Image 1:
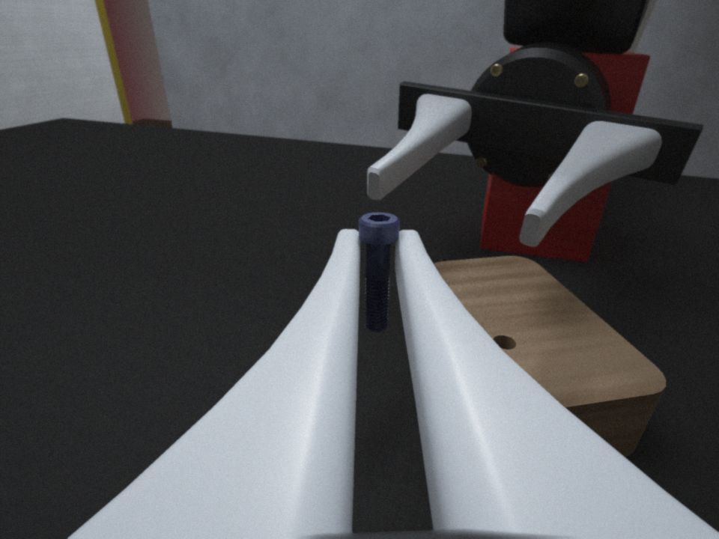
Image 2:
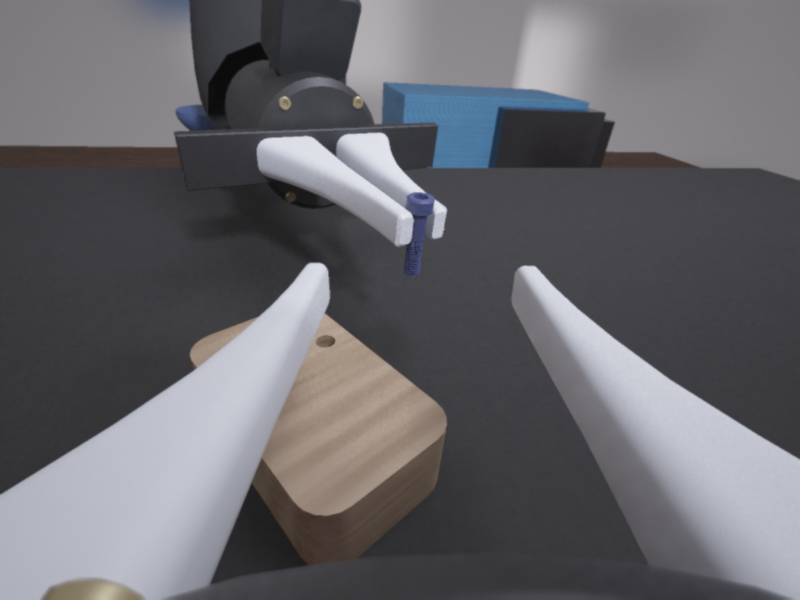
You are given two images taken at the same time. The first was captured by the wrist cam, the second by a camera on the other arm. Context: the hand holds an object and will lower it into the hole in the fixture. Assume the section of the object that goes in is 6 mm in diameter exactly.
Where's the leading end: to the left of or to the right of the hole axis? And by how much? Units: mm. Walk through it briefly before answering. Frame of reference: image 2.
Leading end at (411, 273), hole at (325, 341)
Gap along the axis ≈ 11.7 mm
Pushed straight in, it lands at (409, 300)
Its miss has a component of 82.0 px right
Scale that way ≈ 2.86 px/mm
Offset = 82.0 / 2.86 = 28.7 mm
Answer: Right, 28.7 mm
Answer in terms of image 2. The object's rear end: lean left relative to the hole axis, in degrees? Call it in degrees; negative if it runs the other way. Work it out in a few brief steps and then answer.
Leading end at (411, 273)
20 mm back along its center line: (417, 222)
If it were straight, that would be at (415, 221)
The difference has a component of 1.9 px right
At about 2.96 px/mm, that's 1.9 / 2.96 = 0.6 mm
Its rear end leans asin(0.6 / 20) = 2° that way, so its leading end points left
Answer: -2
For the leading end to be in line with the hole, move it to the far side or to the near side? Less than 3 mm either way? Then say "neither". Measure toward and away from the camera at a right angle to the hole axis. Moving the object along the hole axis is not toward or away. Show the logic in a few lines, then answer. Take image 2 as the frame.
Image 2: leading end at (411, 273), hole at (325, 341)
Image 1: leading end at (376, 326), hole at (504, 342)
Let g be the gap along the axis, d the offset away from image 2's camera, and s the offset to the right in image 2
s ≈ 28.6 mm
In image 2 it looks 22.6 mm out along the axis: 0.79 g + 0.61 d - 0.08 s = 22.6
In image 1 it looks -4.2 mm out along the axis: 0.81 g - 0.59 d + 0.05 s = -4.2
Solving: g = 11.7 mm, d = 25.6 mm
Answer: Near side
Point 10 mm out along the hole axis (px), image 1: (510, 313)
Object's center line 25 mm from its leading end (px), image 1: (378, 234)
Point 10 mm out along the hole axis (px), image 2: (324, 315)
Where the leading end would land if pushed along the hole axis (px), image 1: (374, 361)
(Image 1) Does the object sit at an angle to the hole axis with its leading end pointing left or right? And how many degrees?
Right, 1°
